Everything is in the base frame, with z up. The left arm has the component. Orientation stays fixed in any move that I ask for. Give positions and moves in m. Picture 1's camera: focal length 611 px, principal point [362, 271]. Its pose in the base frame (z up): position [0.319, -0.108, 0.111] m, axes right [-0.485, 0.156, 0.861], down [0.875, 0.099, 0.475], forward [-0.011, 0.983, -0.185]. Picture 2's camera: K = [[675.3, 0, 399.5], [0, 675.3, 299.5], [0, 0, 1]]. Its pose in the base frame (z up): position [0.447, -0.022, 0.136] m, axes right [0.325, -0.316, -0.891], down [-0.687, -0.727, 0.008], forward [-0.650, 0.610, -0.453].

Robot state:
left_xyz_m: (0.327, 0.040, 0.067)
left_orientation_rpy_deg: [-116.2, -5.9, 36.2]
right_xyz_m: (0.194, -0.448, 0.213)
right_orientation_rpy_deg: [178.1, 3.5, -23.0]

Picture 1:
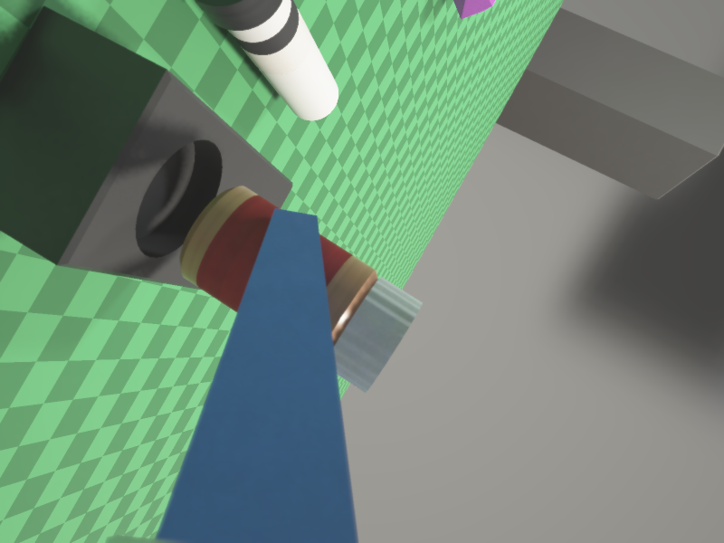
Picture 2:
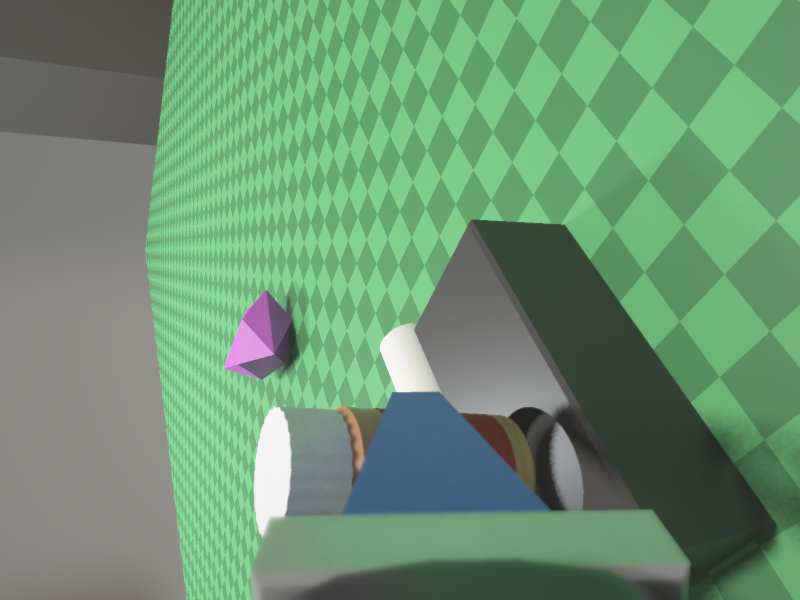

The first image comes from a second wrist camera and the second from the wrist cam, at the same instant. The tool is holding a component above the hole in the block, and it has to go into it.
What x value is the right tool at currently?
0.194

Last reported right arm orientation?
[178.1, 3.5, -23.0]
